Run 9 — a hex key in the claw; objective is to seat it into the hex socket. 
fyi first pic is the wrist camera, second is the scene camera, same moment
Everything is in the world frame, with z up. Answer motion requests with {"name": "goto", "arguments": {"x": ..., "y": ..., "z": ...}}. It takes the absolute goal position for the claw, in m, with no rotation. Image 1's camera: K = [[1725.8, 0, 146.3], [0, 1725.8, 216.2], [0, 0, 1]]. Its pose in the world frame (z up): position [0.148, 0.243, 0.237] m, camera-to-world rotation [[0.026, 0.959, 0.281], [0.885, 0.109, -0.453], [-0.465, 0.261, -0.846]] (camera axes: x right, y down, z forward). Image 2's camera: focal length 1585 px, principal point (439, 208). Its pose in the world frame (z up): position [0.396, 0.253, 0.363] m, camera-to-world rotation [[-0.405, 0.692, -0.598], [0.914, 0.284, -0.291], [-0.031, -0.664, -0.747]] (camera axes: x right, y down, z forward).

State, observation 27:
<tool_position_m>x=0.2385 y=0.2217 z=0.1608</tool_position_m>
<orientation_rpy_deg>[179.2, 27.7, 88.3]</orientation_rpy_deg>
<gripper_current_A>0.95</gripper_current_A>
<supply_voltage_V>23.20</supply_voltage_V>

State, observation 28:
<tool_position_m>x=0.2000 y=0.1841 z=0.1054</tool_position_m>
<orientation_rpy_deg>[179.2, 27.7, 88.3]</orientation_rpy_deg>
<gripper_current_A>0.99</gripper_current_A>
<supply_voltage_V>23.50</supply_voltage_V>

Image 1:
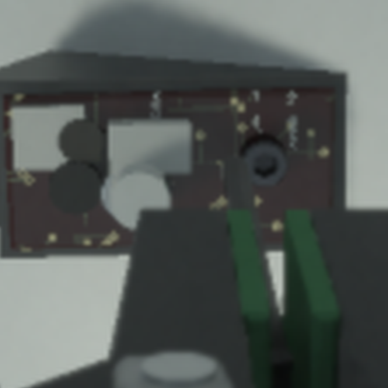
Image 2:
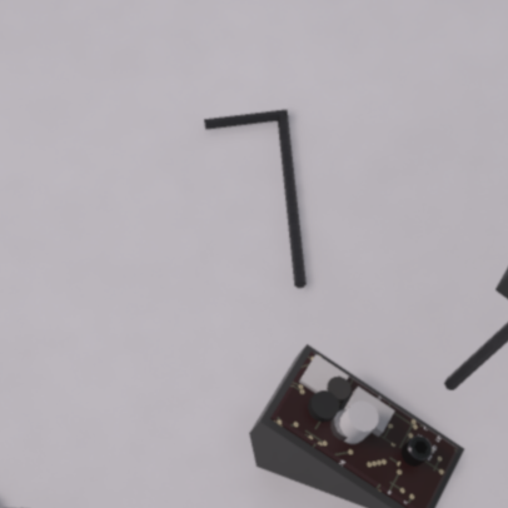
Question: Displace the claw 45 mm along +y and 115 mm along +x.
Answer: {"name": "goto", "arguments": {"x": 0.3150, "y": 0.2291, "z": 0.1054}}

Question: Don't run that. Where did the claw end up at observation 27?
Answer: x=0.2385 y=0.2217 z=0.1608

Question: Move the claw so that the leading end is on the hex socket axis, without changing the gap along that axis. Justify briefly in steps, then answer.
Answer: Now at x=0.2000 y=0.1841 z=0.1054
Move by x=0.0058 y=0.0045 z=-0.0024
x: 0.2000 + 0.0058 = 0.2058
y: 0.1841 + 0.0045 = 0.1886
z: 0.1054 - 0.0024 = 0.1030
So: {"name": "goto", "arguments": {"x": 0.2058, "y": 0.1886, "z": 0.1030}}
